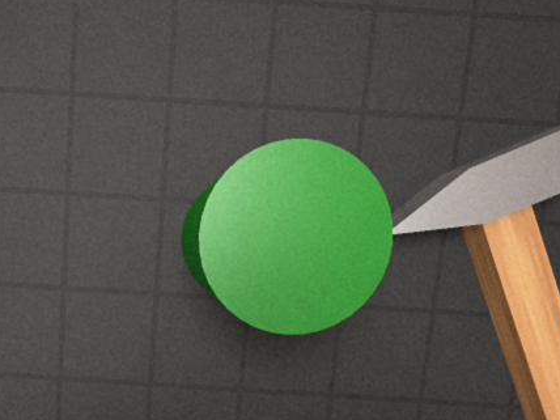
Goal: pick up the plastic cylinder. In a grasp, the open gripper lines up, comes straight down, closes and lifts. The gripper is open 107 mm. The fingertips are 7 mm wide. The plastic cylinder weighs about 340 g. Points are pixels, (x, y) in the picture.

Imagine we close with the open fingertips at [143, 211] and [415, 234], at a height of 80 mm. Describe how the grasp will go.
It's held firmly, and lifts cleanly.
